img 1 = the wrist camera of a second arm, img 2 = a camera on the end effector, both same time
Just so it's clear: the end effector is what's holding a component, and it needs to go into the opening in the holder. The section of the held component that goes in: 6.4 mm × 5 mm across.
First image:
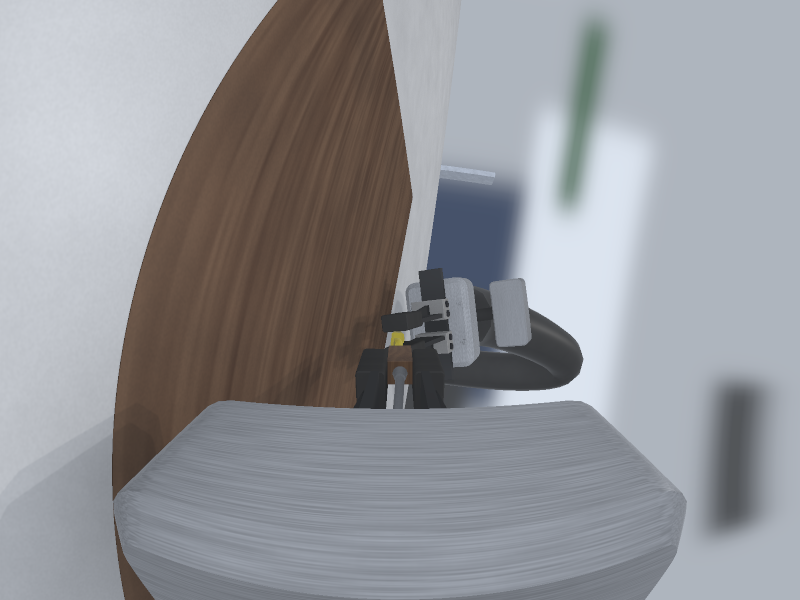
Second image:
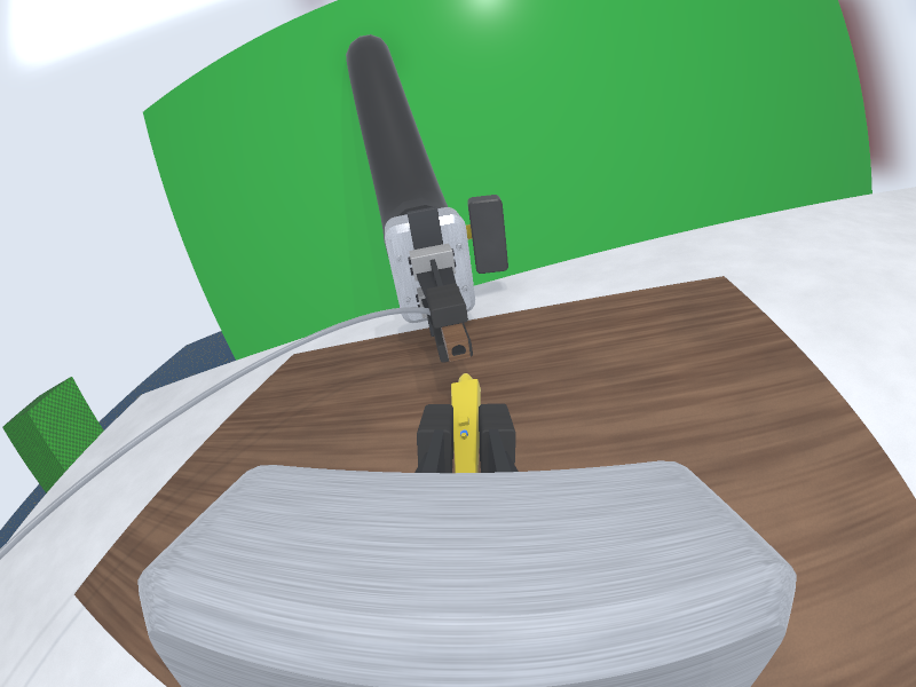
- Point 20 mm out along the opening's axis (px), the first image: [400, 343]
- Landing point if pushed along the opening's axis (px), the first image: [396, 356]
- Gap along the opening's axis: 18.7 mm
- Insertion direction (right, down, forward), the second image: [-0.17, -0.51, 0.84]
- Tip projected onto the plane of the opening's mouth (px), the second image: [458, 354]
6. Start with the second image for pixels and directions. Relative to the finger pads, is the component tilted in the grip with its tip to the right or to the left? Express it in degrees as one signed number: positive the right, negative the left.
0
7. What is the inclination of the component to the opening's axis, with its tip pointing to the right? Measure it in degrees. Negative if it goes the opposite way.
10
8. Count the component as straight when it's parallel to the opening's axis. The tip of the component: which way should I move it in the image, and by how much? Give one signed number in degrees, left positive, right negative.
10°
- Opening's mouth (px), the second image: [458, 351]
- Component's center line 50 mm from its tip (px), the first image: [397, 336]
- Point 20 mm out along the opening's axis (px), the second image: [466, 374]
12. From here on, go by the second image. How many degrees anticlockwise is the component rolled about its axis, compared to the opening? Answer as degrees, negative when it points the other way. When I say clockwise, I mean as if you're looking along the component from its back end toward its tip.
7
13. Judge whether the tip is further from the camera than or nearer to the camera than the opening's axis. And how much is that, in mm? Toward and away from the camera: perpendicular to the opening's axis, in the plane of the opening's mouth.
Further, 1.8 mm
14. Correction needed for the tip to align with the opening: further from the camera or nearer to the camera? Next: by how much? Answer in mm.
Nearer, 1.8 mm
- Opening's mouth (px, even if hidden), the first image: [400, 355]
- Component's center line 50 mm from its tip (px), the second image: [466, 459]
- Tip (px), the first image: [396, 344]
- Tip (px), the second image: [465, 375]
